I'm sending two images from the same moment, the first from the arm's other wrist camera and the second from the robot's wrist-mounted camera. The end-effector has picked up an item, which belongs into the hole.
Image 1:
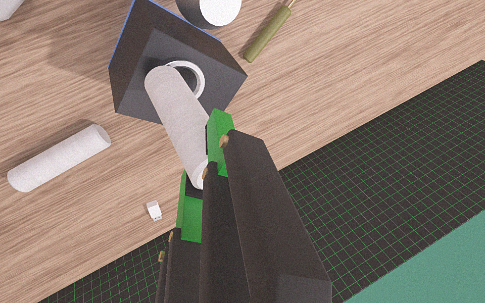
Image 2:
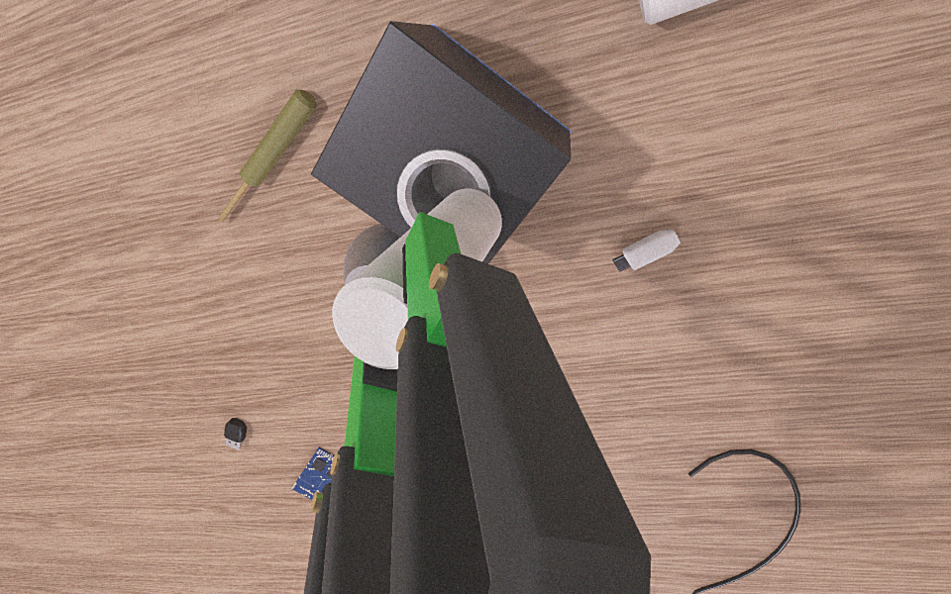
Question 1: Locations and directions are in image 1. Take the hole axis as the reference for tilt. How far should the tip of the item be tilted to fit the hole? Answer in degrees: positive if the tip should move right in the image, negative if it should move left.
+5°
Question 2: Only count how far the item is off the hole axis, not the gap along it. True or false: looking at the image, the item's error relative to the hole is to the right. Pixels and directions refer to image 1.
False
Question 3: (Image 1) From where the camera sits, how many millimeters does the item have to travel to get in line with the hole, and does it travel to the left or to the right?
10.0 mm, to the right
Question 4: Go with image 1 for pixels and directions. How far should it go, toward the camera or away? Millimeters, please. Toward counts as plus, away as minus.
-9.3 mm
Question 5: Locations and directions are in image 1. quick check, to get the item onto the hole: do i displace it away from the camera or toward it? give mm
away from the camera, 9.3 mm
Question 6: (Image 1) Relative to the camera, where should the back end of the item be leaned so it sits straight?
Toward the camera
